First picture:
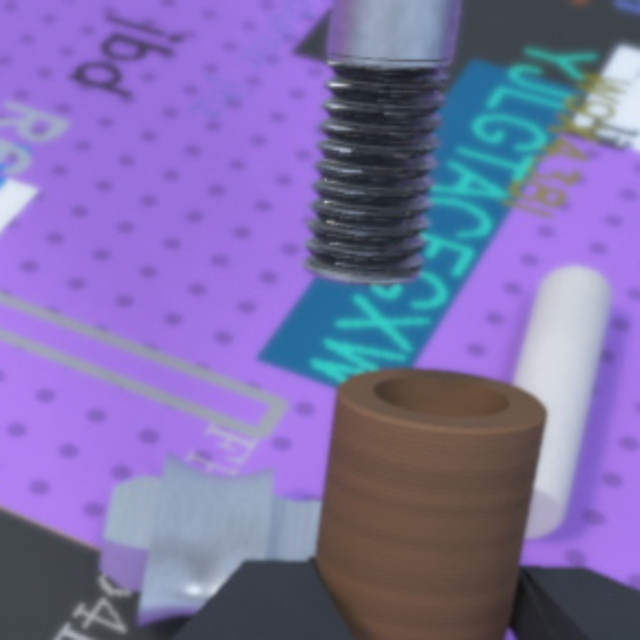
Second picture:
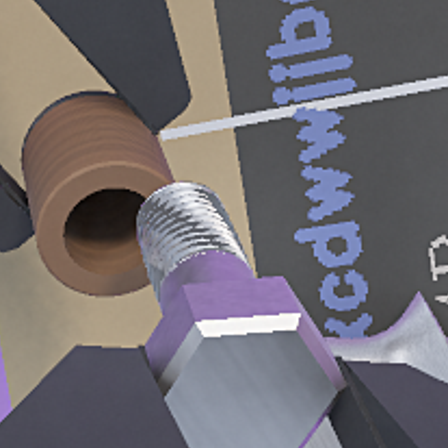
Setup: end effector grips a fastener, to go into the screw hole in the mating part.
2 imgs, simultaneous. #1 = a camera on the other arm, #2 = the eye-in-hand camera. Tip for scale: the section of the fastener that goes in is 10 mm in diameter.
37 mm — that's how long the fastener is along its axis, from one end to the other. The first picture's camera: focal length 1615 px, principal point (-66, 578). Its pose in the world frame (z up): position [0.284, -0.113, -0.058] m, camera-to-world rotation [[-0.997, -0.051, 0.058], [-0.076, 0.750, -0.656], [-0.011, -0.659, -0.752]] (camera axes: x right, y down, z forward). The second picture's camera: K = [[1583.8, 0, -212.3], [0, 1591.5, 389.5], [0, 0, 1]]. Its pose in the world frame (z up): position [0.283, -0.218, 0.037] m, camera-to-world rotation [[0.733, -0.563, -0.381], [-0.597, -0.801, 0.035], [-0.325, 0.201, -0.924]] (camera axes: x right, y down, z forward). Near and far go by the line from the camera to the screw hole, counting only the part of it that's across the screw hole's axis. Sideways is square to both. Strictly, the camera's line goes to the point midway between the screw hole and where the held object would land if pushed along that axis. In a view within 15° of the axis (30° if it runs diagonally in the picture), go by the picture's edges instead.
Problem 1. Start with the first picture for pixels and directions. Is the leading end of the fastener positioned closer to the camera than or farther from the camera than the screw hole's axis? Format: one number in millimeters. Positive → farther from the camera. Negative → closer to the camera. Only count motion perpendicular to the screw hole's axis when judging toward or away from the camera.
-2.9

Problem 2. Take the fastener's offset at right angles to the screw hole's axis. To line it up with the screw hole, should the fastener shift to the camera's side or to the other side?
the other side

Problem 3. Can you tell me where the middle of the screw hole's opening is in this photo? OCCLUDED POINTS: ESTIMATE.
(440, 396)

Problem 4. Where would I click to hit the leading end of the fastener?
(360, 272)

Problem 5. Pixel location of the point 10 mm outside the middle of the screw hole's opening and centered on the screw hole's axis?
(459, 281)

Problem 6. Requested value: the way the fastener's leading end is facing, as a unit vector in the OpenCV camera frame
[-0.02, 0.91, 0.41]

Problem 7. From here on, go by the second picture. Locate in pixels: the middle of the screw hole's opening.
(111, 232)

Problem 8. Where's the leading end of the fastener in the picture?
(179, 221)

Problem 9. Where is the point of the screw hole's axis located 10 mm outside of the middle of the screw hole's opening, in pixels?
(122, 270)

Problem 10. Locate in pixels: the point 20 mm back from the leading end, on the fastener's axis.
(213, 307)

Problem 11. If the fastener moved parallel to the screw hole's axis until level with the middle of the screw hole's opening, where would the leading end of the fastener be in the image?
(164, 181)

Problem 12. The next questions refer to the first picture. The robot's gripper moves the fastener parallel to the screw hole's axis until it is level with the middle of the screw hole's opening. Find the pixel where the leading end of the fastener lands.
(344, 395)

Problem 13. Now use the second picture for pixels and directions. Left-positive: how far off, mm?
-7.5 mm

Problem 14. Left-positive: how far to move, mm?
7.5 mm
